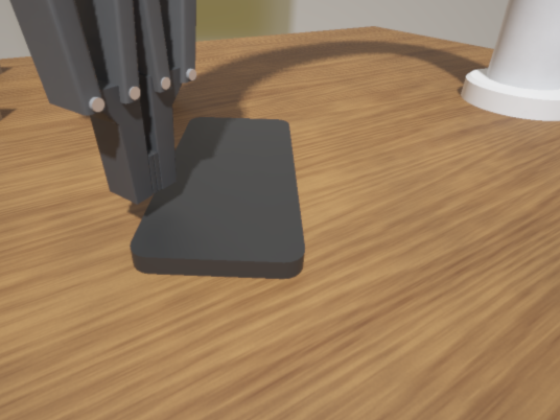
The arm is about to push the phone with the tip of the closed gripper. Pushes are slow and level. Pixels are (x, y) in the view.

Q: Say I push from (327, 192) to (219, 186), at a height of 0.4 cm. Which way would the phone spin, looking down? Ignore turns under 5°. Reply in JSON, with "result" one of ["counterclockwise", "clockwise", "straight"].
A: {"result": "clockwise"}
